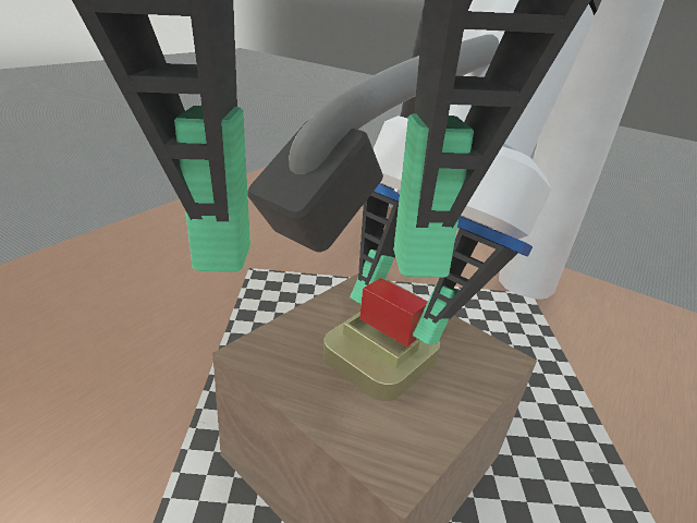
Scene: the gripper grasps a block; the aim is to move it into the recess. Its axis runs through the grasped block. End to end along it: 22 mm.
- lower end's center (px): (391, 326)
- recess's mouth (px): (381, 331)
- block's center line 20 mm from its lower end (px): (395, 298)
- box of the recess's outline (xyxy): [348, 310, 416, 354]
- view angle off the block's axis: 52.5°
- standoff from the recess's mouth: 5 mm
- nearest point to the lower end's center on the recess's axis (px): (382, 324)
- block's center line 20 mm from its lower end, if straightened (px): (396, 298)
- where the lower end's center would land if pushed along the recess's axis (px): (389, 333)
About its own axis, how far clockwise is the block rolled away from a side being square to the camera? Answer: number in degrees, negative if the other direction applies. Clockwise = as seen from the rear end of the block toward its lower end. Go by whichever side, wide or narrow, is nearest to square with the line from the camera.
32.1
